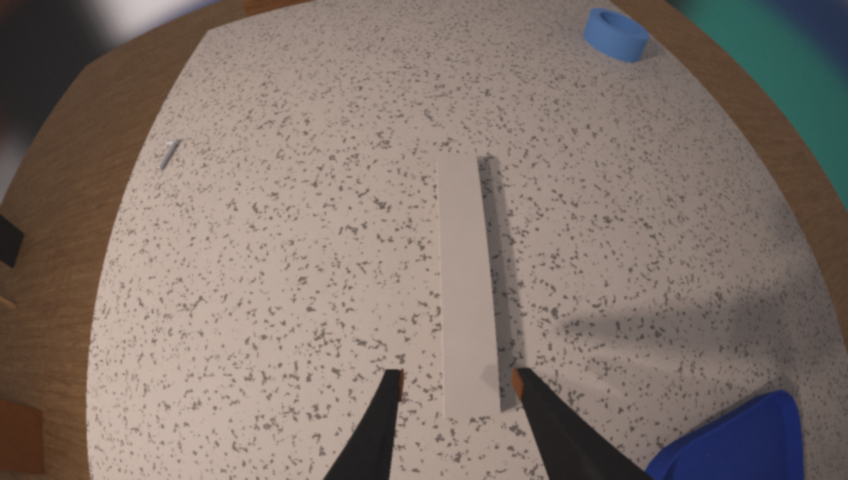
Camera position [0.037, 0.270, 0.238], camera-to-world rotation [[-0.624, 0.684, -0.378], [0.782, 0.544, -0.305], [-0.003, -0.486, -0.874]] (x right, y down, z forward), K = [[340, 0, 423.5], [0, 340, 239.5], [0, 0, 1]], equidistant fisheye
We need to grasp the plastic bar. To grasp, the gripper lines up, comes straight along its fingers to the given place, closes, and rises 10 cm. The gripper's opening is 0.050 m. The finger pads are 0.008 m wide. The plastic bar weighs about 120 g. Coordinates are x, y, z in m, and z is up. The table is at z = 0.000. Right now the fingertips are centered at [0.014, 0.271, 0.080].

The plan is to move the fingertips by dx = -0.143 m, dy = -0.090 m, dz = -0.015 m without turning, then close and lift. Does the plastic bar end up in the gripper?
No.

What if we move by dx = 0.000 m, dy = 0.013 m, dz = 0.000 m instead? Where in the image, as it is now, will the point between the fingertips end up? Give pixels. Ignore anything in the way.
[481, 393]

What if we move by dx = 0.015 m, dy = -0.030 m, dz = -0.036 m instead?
[394, 371]
